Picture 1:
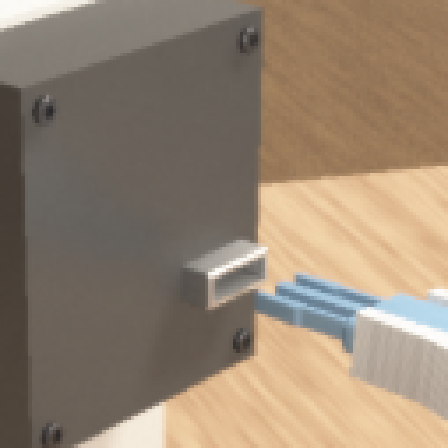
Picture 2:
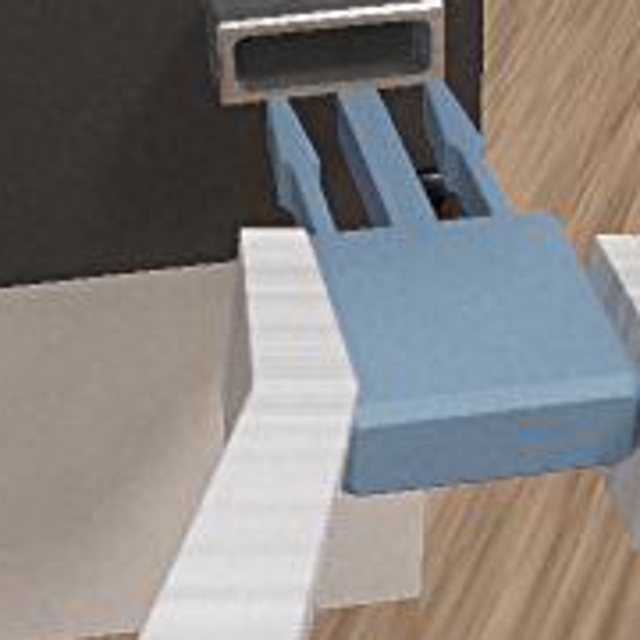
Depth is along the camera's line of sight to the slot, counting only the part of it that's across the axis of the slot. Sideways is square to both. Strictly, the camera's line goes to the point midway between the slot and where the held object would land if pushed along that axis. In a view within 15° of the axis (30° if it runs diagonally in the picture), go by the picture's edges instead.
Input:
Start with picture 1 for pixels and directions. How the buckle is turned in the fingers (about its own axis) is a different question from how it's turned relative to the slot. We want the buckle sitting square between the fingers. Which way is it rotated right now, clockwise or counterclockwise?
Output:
Right now it's rotated counterclockwise, by 8°.
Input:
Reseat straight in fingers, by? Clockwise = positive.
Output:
+8°
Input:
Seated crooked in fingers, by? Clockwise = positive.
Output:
-8°
